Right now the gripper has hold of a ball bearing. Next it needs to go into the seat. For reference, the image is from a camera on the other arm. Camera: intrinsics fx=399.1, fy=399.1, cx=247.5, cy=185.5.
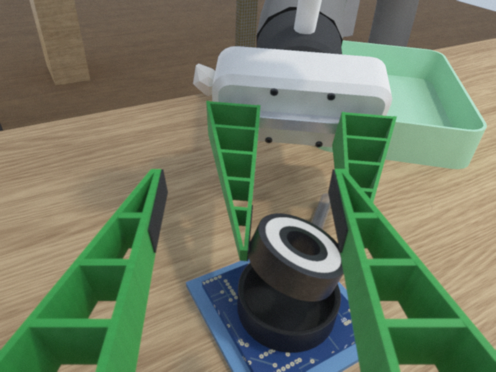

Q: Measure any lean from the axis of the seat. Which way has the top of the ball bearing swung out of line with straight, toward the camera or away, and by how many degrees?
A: Away from the camera, 13°

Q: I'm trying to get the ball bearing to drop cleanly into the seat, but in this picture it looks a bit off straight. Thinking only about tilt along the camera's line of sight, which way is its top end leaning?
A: Away from the camera

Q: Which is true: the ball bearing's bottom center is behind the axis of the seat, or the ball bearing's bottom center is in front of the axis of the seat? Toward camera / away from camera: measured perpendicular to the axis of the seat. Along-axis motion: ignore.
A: Behind

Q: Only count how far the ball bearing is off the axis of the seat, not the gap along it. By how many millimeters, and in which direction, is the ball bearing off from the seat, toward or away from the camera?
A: 2.5 mm away from the camera

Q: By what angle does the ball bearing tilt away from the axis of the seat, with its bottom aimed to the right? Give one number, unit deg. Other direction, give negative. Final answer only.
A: -16

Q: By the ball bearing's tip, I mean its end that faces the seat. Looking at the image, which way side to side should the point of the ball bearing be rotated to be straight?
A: Right

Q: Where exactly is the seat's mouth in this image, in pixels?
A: (289, 288)

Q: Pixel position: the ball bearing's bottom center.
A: (291, 264)

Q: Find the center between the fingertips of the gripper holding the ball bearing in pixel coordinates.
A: (297, 260)

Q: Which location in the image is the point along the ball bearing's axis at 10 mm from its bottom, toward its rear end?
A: (299, 249)

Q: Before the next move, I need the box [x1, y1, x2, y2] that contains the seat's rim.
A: [243, 254, 335, 329]

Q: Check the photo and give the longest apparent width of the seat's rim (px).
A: 93

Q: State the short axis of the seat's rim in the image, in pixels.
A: 73

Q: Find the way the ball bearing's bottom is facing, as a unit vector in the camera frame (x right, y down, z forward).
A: [-0.37, 0.82, 0.44]

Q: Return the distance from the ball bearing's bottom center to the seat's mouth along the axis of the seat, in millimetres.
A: 15.1

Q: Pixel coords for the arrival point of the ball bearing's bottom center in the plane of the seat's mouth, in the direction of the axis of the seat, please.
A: (287, 284)

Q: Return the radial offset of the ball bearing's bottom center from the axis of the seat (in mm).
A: 2.7
